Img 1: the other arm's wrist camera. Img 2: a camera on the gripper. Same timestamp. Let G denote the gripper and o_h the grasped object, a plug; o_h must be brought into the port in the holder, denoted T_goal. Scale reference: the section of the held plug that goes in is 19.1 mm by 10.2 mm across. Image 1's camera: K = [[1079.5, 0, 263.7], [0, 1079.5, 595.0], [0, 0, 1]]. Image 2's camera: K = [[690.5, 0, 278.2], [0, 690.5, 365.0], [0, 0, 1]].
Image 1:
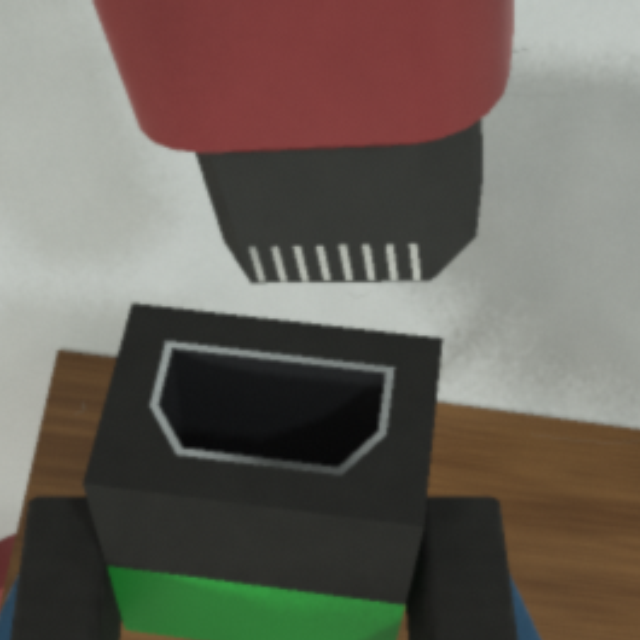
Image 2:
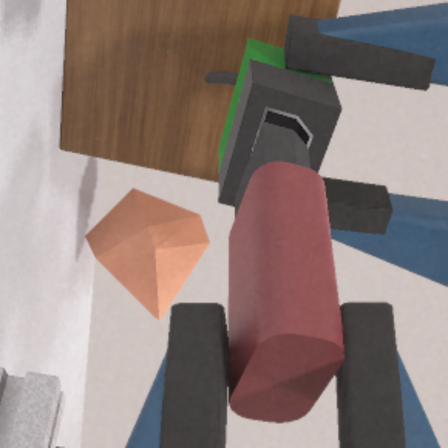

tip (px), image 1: [348, 231]
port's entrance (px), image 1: [269, 408]
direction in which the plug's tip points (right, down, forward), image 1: [0.20, 0.44, 0.88]
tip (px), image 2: [272, 167]
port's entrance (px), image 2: [277, 158]
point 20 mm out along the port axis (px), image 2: [283, 201]
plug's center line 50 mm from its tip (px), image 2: [283, 367]
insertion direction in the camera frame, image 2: [-0.06, -0.67, 0.74]
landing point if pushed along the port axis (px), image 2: [268, 130]
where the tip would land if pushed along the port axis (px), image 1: [336, 380]
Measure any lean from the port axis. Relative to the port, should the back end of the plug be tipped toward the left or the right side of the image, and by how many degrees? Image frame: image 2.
Toward the right side, 2 degrees
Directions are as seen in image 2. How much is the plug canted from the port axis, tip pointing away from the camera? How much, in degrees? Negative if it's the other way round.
-11
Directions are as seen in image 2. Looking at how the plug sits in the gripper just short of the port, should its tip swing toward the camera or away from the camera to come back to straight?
Its tip should swing 11° away from the camera.
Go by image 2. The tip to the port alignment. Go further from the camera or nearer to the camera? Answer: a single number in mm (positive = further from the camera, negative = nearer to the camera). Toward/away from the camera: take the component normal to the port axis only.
6.6
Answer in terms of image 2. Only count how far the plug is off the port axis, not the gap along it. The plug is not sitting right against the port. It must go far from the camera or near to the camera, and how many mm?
Far from the camera, by 6.6 mm.
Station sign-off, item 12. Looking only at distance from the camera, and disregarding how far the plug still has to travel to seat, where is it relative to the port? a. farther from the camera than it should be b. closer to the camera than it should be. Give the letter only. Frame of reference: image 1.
a
